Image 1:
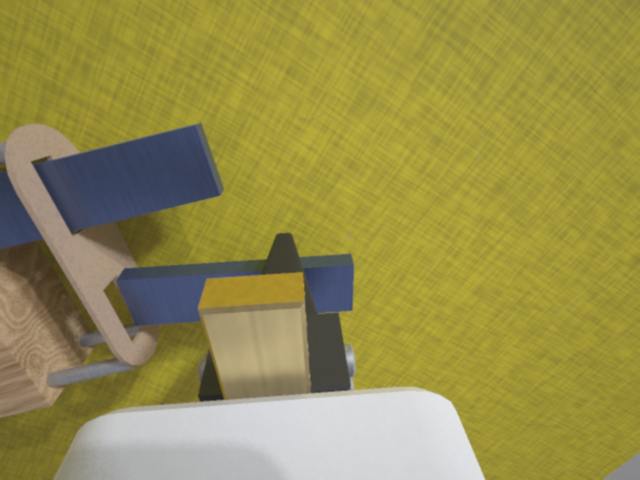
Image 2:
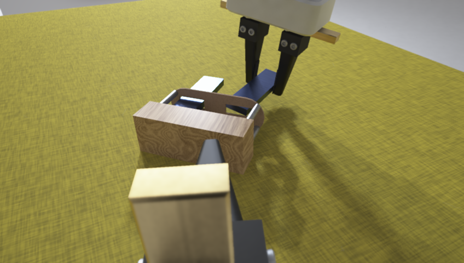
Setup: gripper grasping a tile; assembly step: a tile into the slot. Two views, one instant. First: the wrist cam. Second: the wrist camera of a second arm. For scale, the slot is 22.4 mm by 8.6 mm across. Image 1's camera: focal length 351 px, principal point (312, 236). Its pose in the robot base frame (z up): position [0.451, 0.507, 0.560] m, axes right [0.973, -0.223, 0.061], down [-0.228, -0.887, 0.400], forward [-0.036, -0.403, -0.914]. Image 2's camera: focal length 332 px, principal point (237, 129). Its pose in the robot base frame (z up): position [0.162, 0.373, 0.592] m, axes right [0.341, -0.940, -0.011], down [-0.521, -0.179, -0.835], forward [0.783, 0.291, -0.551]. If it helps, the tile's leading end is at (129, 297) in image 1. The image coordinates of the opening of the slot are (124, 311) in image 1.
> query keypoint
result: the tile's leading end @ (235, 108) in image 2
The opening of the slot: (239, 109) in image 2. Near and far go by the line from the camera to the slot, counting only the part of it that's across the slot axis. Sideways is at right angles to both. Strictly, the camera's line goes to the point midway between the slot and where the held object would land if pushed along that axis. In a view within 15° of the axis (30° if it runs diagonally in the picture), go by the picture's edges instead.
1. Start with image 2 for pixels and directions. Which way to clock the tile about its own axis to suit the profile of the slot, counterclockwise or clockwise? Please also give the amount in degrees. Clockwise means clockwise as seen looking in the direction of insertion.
9° clockwise
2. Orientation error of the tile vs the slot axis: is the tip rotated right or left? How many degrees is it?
9° left
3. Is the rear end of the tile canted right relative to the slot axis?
Yes
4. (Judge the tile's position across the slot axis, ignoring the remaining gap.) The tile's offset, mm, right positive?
-2.9 mm
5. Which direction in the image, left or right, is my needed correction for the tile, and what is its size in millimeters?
Right, 2.9 mm
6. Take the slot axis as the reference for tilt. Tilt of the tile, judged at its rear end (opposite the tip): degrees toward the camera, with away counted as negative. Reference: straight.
6°
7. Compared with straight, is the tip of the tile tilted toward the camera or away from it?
The tip is tilted 6° away from the camera.
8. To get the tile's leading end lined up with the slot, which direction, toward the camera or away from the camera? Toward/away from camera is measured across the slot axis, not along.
Toward
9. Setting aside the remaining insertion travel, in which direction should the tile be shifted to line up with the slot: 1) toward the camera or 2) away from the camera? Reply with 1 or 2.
1
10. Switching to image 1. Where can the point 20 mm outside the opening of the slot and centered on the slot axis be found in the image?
(181, 297)
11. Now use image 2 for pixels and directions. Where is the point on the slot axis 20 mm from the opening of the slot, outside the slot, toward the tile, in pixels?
(247, 98)
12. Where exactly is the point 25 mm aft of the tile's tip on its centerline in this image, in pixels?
(250, 95)
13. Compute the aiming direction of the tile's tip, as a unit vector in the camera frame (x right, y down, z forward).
[-0.50, 0.49, -0.71]
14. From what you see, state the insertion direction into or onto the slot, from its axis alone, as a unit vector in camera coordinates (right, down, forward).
[-0.34, 0.52, -0.78]
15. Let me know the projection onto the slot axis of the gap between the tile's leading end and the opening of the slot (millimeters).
3.1
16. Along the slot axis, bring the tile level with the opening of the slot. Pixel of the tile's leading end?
(234, 110)
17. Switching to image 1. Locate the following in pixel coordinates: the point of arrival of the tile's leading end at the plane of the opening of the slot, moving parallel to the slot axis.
(120, 299)
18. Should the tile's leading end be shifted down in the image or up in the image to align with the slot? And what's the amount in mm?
3.9 mm down
